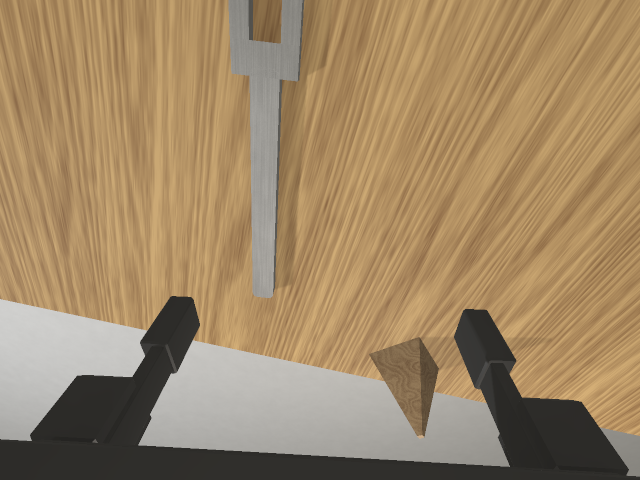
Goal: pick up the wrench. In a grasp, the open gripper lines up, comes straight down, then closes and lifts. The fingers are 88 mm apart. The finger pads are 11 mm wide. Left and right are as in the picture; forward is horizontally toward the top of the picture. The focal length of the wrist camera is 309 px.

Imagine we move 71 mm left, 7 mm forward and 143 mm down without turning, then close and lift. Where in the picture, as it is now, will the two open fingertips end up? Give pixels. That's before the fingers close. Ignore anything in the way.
(174, 161) and (294, 165)

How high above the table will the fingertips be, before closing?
3 mm

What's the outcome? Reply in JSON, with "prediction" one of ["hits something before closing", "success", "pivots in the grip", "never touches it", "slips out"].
{"prediction": "success"}
